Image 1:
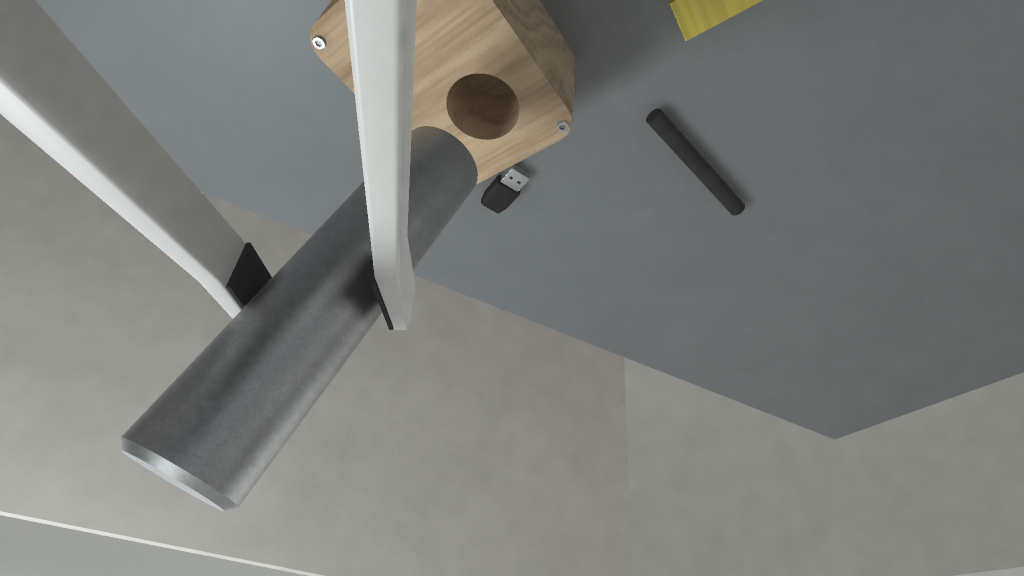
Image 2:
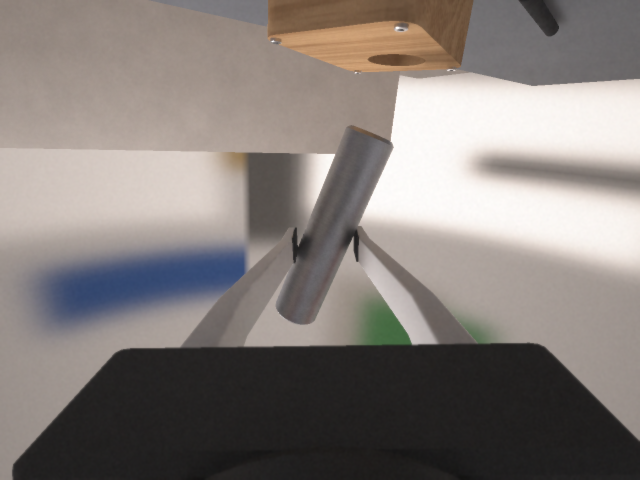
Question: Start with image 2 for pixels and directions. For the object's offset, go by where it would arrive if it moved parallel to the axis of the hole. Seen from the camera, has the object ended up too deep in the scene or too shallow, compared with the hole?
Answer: Too shallow
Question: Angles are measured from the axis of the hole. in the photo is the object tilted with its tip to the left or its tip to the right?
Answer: right
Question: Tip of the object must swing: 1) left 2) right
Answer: 1
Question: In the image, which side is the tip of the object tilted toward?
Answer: Right
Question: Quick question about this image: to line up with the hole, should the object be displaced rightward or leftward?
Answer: It should be displaced rightward.
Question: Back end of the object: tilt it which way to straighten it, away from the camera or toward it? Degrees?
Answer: Away from the camera, 4°
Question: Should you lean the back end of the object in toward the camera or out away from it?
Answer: away
